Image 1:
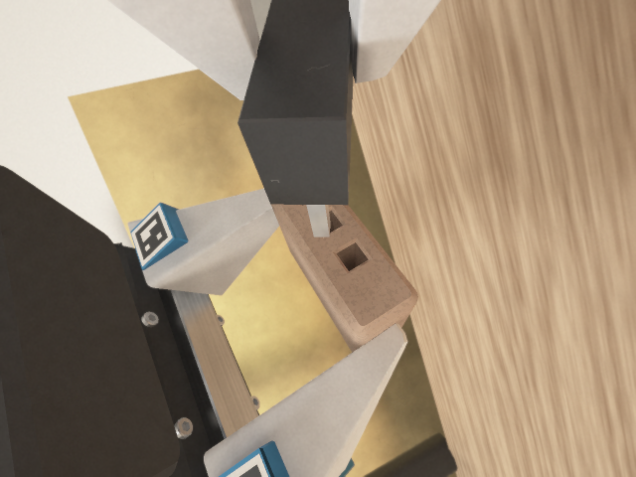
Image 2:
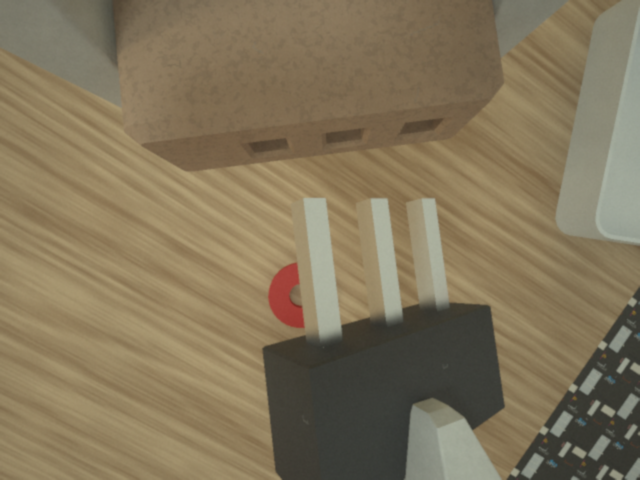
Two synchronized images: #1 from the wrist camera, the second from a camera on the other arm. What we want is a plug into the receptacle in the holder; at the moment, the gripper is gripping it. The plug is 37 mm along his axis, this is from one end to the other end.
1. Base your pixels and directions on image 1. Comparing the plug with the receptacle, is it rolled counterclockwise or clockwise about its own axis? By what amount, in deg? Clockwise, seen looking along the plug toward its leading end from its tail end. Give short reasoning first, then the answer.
Across its leading end, its midline runs from (318,188) to (332,188)
Matched to the receptacle, that would run from (319,191) to (331,184)
So it's rolled about 35° clockwise
Final answer: clockwise, 35°
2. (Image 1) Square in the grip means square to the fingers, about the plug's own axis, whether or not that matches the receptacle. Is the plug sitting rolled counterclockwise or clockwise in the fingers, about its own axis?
clockwise
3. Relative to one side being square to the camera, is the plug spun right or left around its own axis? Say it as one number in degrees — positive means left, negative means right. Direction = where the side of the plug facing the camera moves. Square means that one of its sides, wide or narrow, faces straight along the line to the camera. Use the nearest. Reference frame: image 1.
+10
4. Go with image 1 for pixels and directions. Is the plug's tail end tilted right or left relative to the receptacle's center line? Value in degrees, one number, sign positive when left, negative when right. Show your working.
Leading end at (325,188)
30 mm back along its center line: (311,76)
If it were straight, that would be at (311,76)
The difference has a component of 0.0 px left
At about 6.08 px/mm, that's 0.0 / 6.08 = 0.0 mm
Its tail end leans asin(0.0 / 30) = 0° that way
Final answer: 0
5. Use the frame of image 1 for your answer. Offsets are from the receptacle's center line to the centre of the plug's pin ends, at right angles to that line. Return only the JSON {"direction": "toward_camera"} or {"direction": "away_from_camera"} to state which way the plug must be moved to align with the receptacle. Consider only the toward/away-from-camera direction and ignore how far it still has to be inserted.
{"direction": "toward_camera"}
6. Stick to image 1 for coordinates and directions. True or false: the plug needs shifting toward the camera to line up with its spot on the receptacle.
True
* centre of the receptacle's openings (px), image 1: (327,221)
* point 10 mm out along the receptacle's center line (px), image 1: (324,200)
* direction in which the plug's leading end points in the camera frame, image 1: [0.10, 0.47, 0.88]
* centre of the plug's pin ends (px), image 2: (371,200)
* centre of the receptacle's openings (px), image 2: (345,139)
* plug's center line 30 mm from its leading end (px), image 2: (395,389)
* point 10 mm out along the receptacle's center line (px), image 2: (353,202)
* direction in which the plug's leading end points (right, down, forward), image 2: [-0.12, -0.99, 0.05]
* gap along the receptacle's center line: 9.7 mm
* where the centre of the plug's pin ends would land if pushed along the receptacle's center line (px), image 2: (363,141)
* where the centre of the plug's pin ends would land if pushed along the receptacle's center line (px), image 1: (328,209)
